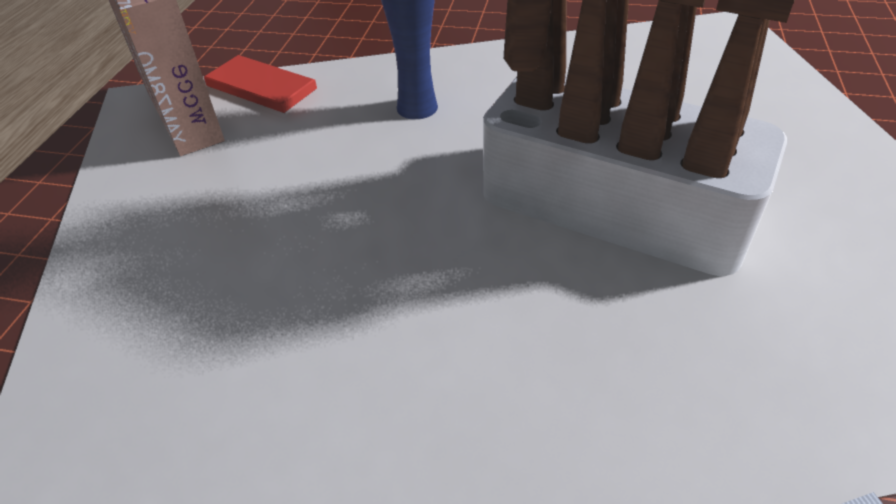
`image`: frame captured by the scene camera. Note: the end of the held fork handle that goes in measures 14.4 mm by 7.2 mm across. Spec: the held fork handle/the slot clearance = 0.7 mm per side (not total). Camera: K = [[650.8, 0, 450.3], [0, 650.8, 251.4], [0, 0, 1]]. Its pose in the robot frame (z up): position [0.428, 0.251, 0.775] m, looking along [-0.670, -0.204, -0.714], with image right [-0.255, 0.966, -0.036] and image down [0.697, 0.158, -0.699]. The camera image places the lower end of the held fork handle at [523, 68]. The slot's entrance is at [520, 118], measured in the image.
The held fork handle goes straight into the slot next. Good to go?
No. Tilt the held fork handle's rear end 2.6° left and 2.6° towards the camera, pivoting on its leading end. Turn it 31.5° clockwise, as seen from its rear end. Then push it straight in.

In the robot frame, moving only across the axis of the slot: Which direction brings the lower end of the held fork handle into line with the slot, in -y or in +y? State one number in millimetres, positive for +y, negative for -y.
-0.1

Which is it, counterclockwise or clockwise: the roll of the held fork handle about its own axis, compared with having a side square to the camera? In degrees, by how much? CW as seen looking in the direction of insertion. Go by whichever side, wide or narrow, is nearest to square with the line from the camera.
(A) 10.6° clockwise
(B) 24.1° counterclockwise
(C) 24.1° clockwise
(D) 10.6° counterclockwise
D

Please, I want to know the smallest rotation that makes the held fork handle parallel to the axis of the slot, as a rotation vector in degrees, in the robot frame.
[2, 3, 0]

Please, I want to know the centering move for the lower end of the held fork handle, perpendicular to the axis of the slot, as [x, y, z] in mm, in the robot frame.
[0.0, -0.1, 0.0]

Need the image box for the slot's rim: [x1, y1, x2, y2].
[500, 109, 541, 127]

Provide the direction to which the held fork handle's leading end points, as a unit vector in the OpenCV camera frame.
[-0.01, 0.73, 0.69]

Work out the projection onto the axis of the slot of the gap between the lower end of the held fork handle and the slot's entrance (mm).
20.4 mm

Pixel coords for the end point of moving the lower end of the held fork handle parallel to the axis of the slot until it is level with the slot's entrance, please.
[520, 118]

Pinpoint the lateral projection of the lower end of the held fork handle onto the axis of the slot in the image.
[522, 68]
